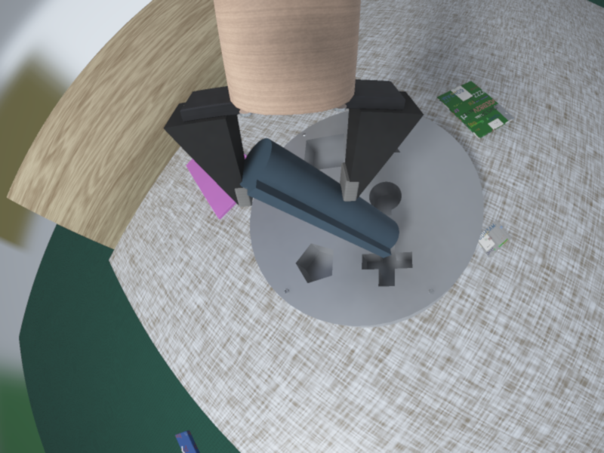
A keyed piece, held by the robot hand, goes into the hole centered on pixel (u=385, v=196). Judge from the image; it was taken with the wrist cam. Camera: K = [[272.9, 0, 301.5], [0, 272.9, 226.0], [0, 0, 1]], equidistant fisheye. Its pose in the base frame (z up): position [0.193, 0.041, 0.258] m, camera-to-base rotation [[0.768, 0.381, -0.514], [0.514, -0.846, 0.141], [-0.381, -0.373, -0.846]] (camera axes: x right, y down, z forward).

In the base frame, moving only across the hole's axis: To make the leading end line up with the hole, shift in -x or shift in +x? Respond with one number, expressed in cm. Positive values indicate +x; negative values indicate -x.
-2.0
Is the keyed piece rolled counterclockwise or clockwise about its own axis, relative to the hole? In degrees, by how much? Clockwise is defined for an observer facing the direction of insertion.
counterclockwise, 10°
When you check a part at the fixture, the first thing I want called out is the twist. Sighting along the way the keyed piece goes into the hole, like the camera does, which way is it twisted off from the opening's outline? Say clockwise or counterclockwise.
counterclockwise
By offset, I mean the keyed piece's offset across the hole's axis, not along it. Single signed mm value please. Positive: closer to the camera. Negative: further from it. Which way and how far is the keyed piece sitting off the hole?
42
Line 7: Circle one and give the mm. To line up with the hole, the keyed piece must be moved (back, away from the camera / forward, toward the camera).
Back, away from the camera, 42 mm
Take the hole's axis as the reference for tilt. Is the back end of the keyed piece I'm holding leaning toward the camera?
No.
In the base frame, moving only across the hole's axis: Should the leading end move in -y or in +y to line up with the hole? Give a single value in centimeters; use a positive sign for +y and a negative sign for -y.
3.9
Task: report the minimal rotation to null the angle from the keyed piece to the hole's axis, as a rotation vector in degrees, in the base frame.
[-11, 21, 0]
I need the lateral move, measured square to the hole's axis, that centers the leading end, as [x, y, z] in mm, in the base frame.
[-20.1, 38.6, 0.0]
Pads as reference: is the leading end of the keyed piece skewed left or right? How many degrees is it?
right, 45°
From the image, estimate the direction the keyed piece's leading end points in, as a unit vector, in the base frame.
[0.36, 0.19, -0.91]
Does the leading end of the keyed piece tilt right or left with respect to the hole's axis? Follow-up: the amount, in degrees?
right, 23°
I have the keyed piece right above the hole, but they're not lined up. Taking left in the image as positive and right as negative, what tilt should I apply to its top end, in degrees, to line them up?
-23°
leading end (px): [383, 234]
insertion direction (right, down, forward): [0.38, 0.37, 0.85]
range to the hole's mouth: 24.6 cm
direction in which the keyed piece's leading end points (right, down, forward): [0.72, 0.32, 0.61]
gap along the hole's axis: 1.9 cm
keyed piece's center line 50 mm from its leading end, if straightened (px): [374, 206]
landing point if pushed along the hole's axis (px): [386, 242]
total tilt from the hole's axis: 24°
